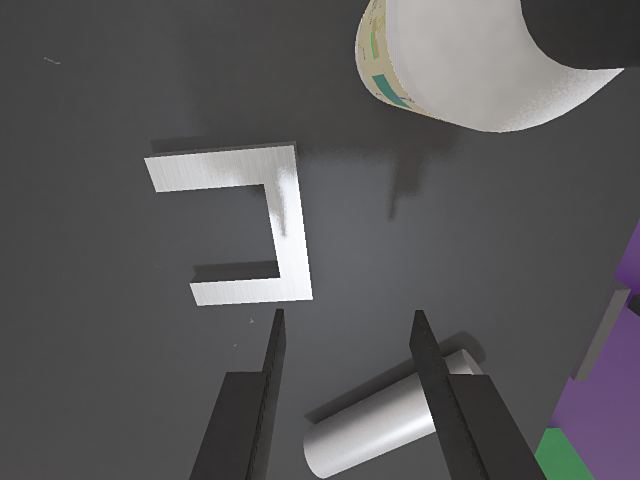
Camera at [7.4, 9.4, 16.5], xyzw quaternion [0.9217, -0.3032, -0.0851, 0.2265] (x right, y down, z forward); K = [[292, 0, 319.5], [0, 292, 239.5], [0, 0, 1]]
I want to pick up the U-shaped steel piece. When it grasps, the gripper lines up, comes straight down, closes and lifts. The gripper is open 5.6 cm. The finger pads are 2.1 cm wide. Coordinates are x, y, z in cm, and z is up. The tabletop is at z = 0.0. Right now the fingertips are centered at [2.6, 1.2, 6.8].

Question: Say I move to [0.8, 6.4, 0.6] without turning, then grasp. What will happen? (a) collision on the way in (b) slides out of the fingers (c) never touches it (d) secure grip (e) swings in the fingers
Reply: d

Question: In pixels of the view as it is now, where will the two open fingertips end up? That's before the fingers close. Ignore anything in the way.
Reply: [218, 208] and [313, 208]

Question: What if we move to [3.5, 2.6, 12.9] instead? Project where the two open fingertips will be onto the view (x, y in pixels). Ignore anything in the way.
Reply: [243, 461] and [483, 465]

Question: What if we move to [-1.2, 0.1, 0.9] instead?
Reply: [263, 295] and [346, 296]

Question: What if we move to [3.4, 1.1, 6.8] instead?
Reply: [299, 319] and [427, 320]

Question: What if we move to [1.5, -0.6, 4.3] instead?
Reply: [296, 320] and [397, 321]
